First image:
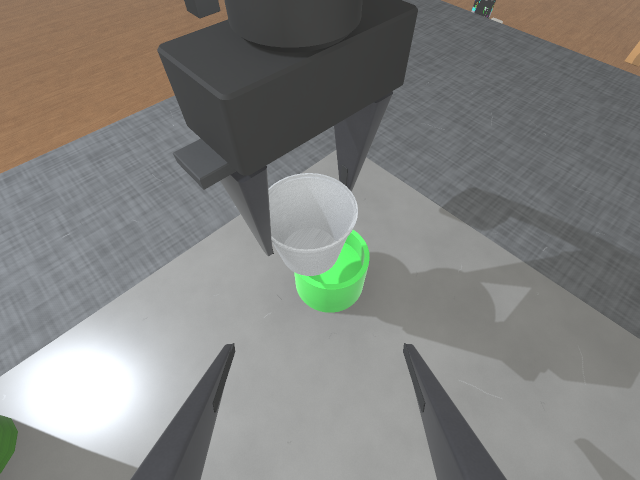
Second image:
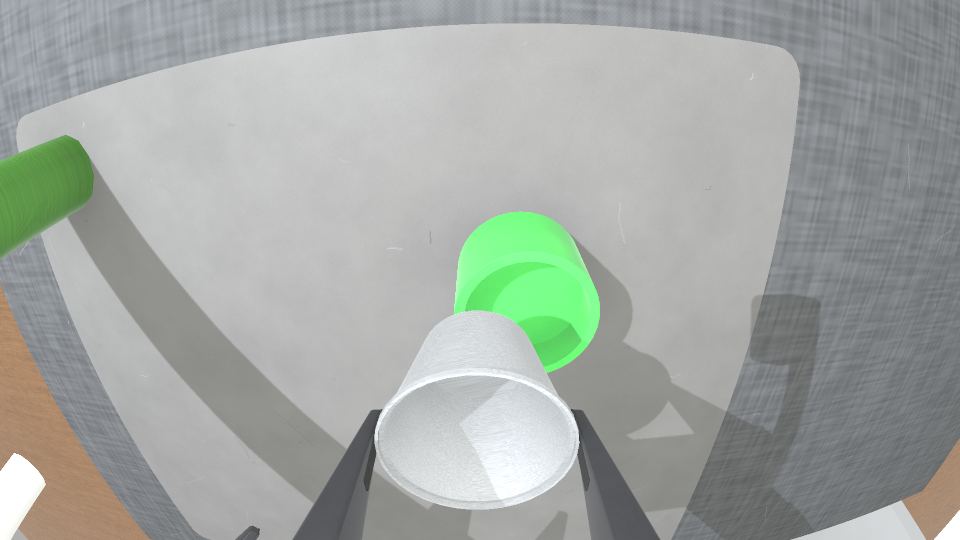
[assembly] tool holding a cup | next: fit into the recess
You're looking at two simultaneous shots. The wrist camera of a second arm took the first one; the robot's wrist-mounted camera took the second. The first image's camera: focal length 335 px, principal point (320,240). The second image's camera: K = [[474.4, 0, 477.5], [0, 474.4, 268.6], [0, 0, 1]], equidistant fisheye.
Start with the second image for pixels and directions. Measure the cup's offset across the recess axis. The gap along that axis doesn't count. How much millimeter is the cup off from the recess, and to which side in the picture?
21.9 mm to the left

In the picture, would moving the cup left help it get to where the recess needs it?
No

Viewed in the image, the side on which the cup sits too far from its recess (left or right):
Left

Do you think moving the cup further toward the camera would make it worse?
Yes
